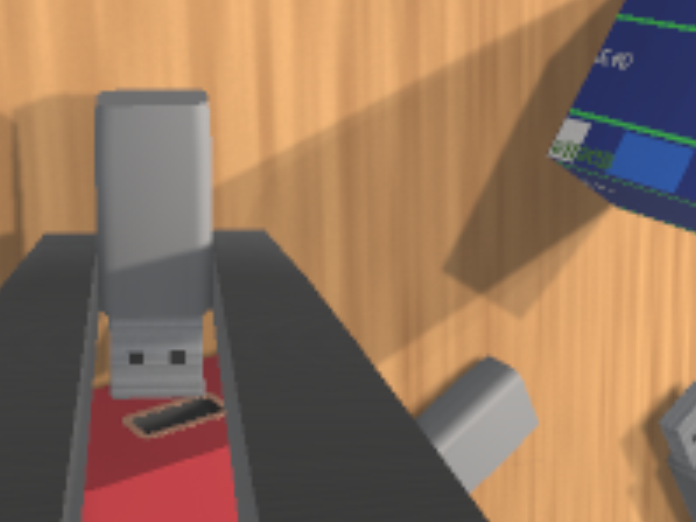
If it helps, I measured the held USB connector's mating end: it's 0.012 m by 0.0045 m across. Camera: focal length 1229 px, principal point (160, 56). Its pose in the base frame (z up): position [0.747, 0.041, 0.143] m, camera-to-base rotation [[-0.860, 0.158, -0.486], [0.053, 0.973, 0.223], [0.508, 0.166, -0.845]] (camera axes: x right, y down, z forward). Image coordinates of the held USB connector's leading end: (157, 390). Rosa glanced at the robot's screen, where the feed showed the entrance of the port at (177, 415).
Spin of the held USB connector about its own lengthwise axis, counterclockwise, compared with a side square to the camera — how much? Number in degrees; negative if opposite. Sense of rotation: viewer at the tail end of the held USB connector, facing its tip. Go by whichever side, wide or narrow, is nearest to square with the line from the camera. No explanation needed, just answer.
0

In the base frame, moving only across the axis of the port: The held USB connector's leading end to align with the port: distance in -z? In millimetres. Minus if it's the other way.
+0.2

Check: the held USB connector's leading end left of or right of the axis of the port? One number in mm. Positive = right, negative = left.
-2.6

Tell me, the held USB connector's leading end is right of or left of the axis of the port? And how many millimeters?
Left, 2.6 mm

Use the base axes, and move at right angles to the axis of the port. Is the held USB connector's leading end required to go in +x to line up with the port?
No

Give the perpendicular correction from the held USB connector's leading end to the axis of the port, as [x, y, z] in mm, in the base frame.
[-3.1, 0.1, -0.2]

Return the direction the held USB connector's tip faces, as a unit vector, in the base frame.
[0.04, 1.00, 0.00]

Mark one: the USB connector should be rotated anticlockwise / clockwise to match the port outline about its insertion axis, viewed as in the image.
anticlockwise

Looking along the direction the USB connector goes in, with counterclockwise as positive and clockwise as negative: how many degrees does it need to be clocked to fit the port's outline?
30°

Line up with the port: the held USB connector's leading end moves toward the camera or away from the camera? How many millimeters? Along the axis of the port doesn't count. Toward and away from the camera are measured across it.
Away, 1.7 mm

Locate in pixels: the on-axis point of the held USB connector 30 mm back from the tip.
(153, 170)

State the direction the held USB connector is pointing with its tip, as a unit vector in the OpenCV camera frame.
[0.02, 0.98, 0.20]

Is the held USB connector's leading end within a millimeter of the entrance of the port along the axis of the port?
No

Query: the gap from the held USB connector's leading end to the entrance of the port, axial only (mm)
4.4 mm

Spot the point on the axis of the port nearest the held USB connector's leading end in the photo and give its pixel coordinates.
(177, 384)

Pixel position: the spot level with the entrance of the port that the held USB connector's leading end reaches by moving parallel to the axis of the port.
(157, 421)

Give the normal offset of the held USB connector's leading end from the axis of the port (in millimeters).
3.1 mm
